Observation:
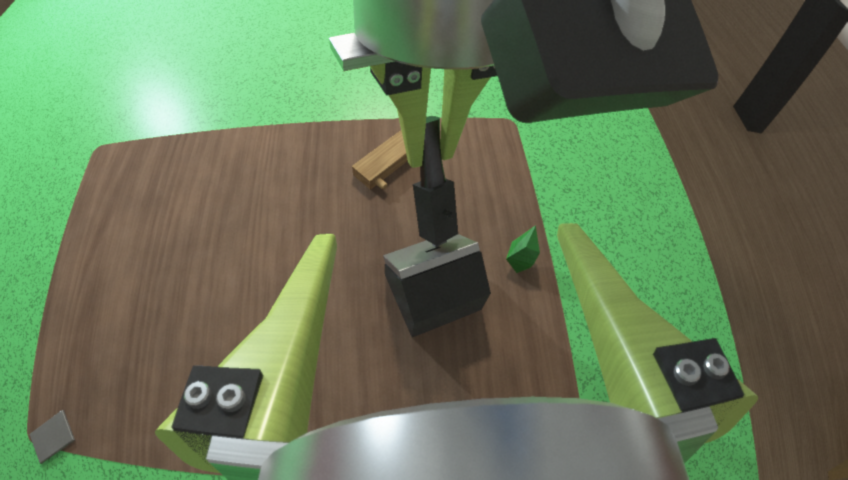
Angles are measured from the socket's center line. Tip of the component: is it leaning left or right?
Left.

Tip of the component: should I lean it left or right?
Right.

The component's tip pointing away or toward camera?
away

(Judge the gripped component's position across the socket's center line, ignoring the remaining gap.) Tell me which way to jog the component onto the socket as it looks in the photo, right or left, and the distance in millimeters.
Left, 5.0 millimeters

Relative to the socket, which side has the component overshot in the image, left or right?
Right
